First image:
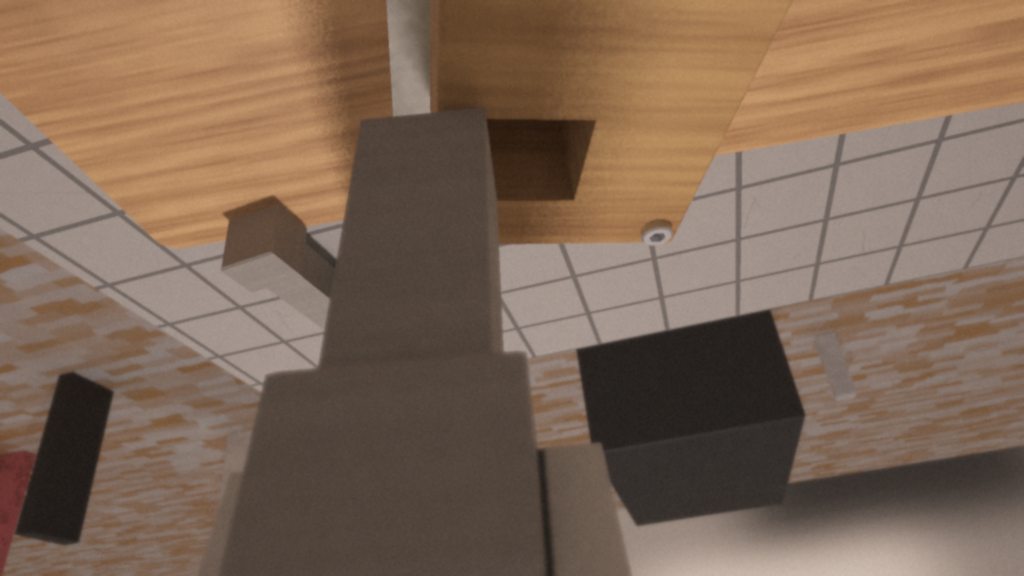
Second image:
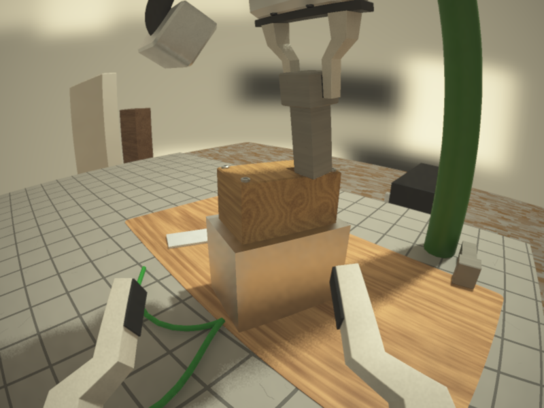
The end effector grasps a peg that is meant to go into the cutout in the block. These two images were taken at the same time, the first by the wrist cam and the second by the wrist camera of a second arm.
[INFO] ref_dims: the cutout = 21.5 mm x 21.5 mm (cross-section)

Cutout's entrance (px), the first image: (526, 163)
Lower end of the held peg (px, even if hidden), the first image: (433, 160)
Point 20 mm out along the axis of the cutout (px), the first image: (539, 253)
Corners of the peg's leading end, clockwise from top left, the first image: (366, 120), (480, 109), (492, 196), (391, 205)
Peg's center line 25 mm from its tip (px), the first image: (427, 265)
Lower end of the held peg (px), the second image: (313, 172)
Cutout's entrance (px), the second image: (303, 169)
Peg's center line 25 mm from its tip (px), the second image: (311, 140)
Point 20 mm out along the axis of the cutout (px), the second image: (305, 145)
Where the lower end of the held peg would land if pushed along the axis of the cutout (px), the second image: (313, 175)
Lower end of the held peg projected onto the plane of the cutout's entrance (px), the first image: (432, 150)

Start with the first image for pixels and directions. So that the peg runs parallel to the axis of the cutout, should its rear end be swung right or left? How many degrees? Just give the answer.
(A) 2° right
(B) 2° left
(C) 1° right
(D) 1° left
A

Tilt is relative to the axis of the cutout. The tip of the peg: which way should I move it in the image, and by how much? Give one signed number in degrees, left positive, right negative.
2°

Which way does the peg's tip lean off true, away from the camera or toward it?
Away

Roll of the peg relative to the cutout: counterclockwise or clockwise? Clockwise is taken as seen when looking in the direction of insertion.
Counterclockwise

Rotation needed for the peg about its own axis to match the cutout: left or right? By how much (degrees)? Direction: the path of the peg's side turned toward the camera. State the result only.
10° right

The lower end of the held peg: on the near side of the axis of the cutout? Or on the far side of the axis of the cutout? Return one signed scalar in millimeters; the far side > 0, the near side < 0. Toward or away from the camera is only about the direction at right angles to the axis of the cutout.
-5.1

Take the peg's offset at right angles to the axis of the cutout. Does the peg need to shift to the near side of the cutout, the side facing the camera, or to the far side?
far

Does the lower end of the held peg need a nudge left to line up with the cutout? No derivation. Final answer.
No

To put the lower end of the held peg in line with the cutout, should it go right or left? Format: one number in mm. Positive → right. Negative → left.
16.4
